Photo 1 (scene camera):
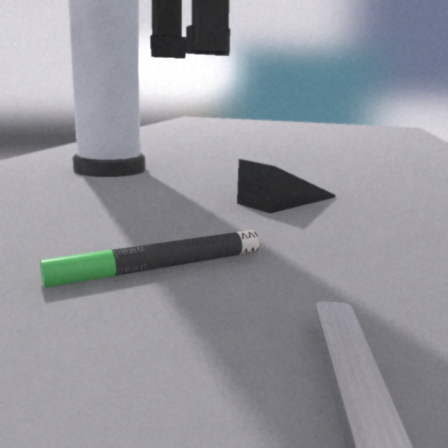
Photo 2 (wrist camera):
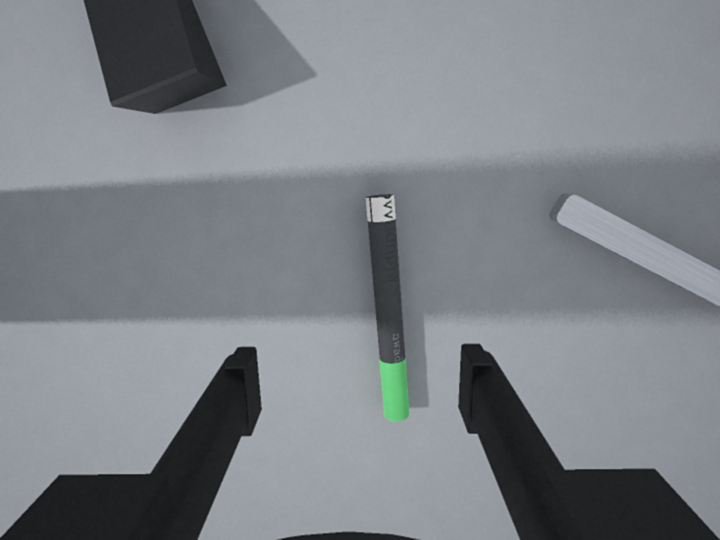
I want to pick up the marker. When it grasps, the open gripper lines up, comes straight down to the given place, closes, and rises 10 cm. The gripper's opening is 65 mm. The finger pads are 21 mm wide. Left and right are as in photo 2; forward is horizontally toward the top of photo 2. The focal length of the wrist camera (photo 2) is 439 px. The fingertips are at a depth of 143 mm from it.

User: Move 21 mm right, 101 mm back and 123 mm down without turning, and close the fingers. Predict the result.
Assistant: It's held firmly, and lifts cleanly.

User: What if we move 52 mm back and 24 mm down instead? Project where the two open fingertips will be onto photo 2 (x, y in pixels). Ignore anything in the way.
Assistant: (280, 463) and (439, 461)

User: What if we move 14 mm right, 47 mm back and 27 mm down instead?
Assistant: (314, 448) and (471, 446)

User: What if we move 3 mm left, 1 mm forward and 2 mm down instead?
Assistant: (252, 373) and (449, 371)

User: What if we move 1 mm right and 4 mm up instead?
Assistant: (261, 385) and (466, 383)
